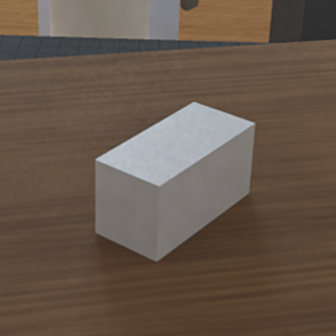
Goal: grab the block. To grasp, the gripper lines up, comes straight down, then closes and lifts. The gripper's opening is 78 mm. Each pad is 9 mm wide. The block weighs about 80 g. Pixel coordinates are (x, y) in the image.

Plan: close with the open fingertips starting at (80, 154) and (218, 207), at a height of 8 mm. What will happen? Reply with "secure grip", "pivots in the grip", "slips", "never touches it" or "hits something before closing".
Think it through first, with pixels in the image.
Way in: clear.
The fingers overlap it by 29 mm from their tips.
Width at the pads: 33 mm
Once gripped, the pads press on it head-on.
Weight: about 80 g
Center of mass: (176, 177), 4 mm horizontally from the middle of where it's gripped
The pads can hold that.
Answer: secure grip
